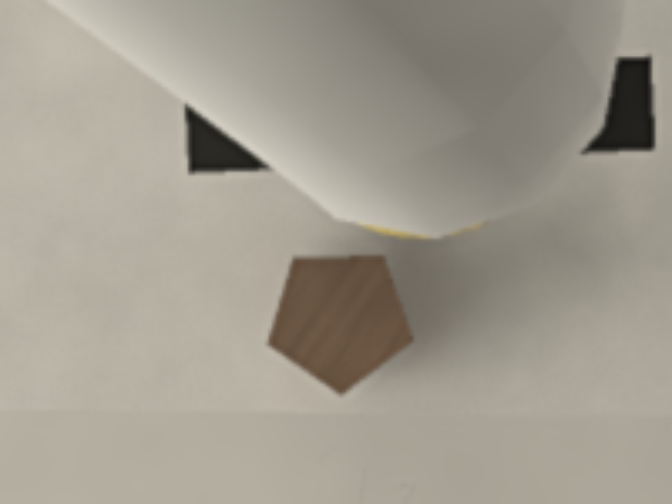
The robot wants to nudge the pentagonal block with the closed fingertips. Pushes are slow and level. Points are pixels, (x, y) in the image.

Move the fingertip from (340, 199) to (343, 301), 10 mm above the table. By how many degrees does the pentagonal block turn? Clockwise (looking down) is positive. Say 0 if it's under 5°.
0
